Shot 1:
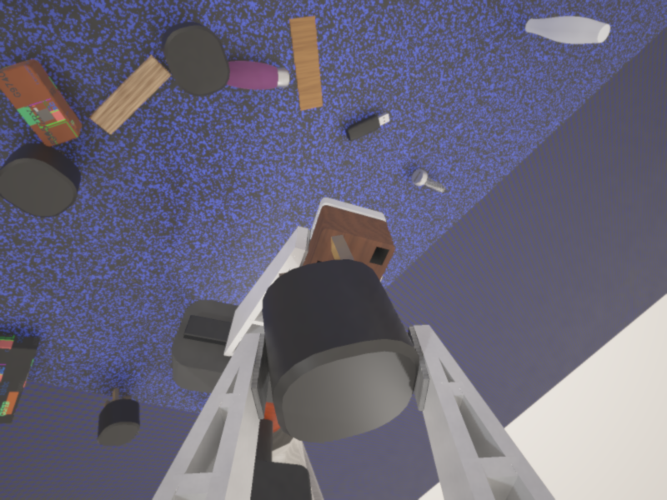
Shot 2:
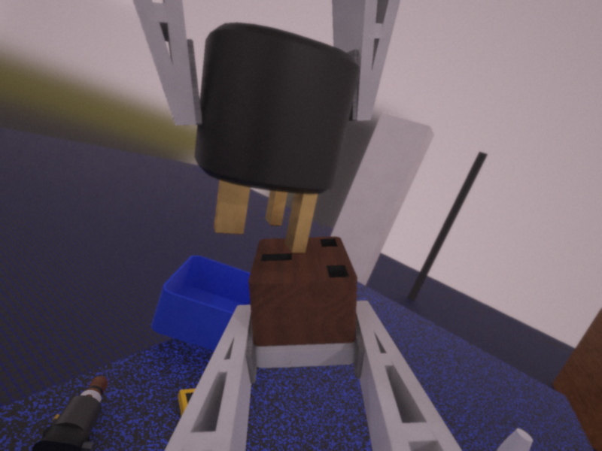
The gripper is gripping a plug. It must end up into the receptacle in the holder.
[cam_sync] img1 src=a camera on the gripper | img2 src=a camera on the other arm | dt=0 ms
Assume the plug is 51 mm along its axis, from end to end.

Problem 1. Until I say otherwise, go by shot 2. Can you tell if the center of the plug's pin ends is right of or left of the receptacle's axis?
Left
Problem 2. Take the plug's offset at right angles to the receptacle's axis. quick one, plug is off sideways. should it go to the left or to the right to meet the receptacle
to the right
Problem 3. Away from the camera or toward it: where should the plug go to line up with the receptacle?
Toward it
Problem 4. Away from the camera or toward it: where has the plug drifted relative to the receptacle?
Away from it
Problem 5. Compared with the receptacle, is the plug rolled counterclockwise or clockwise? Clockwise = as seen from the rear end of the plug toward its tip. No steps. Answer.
Counterclockwise
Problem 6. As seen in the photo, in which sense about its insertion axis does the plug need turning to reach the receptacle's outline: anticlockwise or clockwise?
clockwise
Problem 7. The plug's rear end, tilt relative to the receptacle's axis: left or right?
Right
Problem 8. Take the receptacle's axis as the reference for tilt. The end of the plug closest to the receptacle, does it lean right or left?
It leans left.
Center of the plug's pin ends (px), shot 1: (311, 271)
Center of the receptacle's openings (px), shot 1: (345, 273)
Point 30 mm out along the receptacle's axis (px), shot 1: (352, 330)
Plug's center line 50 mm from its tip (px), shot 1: (350, 398)
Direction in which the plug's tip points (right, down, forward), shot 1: [-0.24, -0.59, 0.77]
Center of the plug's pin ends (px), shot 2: (253, 233)
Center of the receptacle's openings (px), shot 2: (301, 256)
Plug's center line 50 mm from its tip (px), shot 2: (282, 53)
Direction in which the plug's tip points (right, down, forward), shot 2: [-0.19, 0.94, 0.29]
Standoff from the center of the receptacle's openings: 7.0 mm
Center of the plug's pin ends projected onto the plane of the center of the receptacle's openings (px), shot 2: (254, 255)
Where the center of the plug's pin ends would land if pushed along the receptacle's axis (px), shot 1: (311, 259)
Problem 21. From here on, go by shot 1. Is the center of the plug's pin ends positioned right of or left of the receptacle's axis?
Left
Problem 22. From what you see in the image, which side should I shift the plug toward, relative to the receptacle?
The right
